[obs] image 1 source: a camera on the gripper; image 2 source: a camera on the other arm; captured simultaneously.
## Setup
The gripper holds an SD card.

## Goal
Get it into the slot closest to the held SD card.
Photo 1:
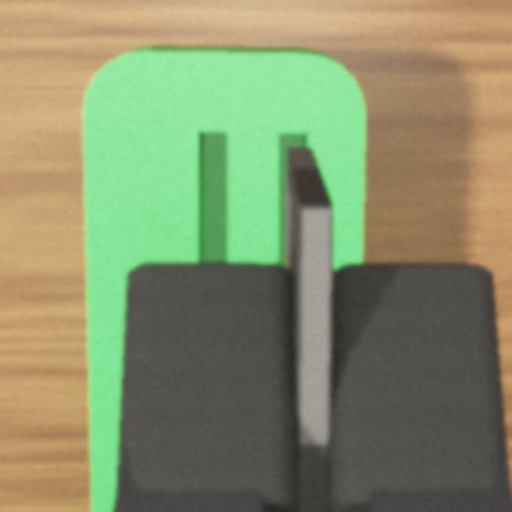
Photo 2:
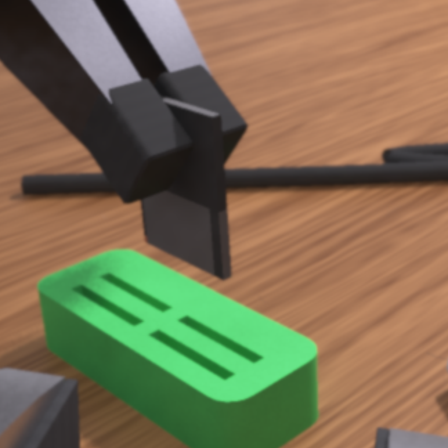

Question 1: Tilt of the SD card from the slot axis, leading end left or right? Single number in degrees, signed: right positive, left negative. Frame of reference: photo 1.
0
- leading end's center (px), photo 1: (298, 290)
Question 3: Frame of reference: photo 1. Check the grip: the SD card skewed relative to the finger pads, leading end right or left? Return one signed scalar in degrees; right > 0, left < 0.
0
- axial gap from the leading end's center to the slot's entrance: 22.2 mm
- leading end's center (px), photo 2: (186, 259)
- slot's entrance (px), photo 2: (190, 353)
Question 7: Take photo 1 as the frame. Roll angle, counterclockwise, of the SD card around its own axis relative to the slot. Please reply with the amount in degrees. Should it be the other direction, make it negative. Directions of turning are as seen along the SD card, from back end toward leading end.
0
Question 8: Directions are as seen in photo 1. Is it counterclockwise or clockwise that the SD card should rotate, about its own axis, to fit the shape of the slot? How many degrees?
0°
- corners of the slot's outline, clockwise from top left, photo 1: (278, 132), (308, 132), (305, 378), (276, 378)
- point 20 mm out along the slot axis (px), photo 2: (182, 267)
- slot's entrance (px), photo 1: (292, 257)
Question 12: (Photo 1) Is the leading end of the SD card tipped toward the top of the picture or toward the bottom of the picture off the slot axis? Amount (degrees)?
0°
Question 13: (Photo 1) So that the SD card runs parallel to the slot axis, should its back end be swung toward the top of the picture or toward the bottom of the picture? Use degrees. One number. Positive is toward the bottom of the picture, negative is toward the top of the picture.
0
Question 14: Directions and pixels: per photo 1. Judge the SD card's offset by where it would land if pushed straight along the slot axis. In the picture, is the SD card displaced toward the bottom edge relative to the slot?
No
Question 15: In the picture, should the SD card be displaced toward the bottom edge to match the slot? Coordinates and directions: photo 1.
Yes
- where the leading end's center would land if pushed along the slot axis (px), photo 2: (195, 356)
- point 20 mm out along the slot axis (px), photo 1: (297, 301)
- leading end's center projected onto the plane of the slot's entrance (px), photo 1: (292, 242)
